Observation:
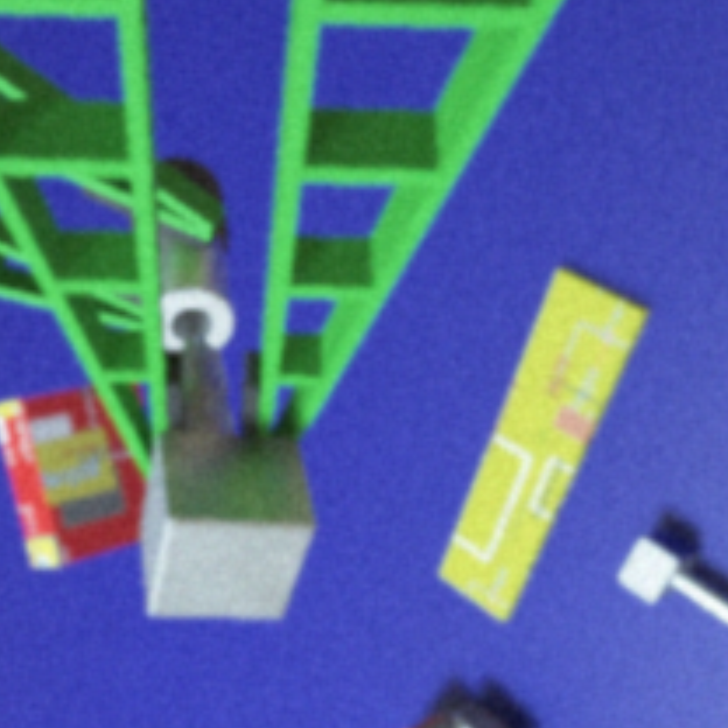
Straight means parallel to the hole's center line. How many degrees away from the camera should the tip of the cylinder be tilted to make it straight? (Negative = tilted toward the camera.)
-3°
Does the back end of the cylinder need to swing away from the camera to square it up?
Yes
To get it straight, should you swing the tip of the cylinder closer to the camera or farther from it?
closer
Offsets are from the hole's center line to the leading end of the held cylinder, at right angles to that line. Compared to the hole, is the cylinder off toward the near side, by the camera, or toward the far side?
Toward the near side, 9.2 mm.
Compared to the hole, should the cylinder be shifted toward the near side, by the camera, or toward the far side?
Toward the far side, 9.2 mm.
